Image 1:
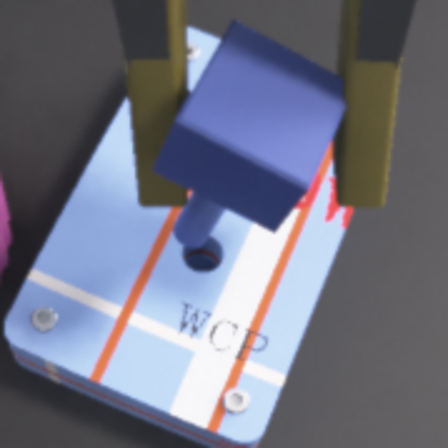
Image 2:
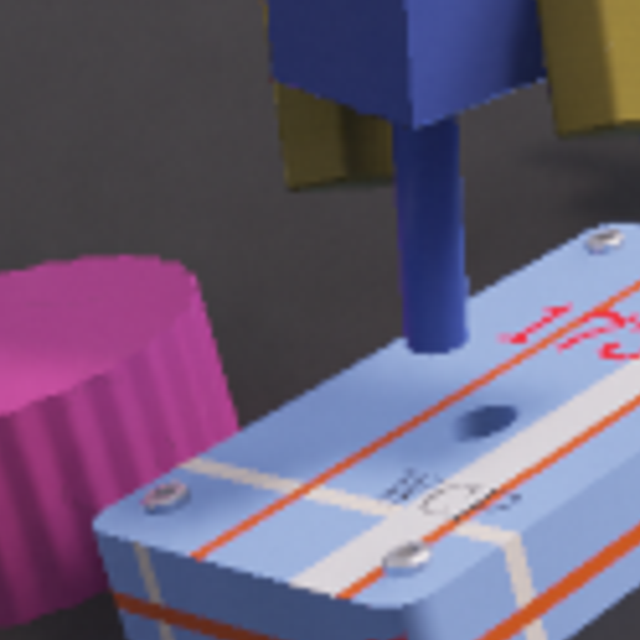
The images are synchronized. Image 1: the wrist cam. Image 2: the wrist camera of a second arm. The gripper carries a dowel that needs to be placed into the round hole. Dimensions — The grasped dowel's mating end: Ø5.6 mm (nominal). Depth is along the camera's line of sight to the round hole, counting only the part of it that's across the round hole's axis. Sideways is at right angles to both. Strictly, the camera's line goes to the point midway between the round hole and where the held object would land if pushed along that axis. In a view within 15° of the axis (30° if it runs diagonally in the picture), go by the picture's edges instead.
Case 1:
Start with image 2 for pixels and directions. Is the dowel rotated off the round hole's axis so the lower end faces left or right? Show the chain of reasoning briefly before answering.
Lower end at [436, 340]
30 mm back along its center line: [419, 23]
If it were straight, that would be at [354, 24]
The difference has a component of 62.3 px right
At about 12.19 px/mm, that's 62.3 / 12.19 = 5.1 mm
Its top leans asin(5.1 / 30) = 10° that way, so its lower end points left
Answer: Left
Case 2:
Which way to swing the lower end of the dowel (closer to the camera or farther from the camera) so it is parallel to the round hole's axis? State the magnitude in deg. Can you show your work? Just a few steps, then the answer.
If it were straight, the dowel would be seen about 68° from end-on
It's seen about 63° from end-on
Its top leans 68 - 63 = 5° closer to the camera, so its lower end points farther from the camera
Answer: Closer, 5 degrees
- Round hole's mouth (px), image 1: [202, 253]
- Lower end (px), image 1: [190, 231]
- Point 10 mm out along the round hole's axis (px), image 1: [206, 227]
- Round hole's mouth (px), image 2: [481, 422]
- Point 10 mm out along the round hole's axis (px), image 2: [456, 321]
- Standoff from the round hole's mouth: 8.3 mm
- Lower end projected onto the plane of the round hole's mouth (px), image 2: [458, 424]
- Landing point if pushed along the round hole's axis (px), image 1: [188, 253]
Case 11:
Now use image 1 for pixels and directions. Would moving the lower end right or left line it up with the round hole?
Right
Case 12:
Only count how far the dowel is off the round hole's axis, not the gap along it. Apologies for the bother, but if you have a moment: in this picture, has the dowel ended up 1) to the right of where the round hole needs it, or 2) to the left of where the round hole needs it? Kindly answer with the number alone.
2
